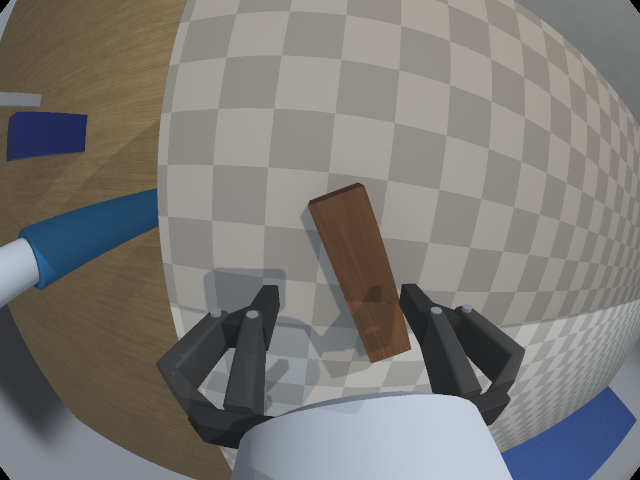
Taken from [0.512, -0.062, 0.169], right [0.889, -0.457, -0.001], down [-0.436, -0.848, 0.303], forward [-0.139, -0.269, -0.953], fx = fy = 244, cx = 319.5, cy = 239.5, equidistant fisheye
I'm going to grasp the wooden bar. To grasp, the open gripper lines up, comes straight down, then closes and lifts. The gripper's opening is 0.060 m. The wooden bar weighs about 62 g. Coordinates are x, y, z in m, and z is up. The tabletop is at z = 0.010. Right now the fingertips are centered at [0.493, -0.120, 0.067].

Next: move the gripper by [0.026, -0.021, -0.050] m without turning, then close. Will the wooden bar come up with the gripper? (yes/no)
no
